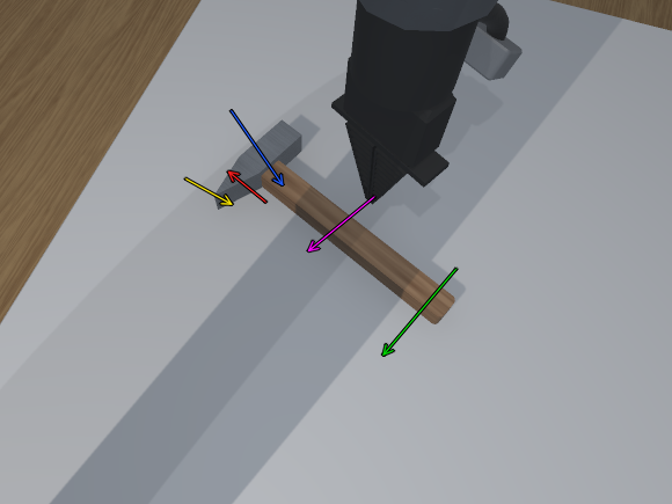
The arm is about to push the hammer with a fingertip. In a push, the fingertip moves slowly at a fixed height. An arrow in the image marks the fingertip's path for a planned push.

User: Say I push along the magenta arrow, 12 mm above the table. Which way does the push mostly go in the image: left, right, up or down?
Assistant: left

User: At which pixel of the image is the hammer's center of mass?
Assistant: (272, 170)

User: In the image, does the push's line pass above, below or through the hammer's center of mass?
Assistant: Below it

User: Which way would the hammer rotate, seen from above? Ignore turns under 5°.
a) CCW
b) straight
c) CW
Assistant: c
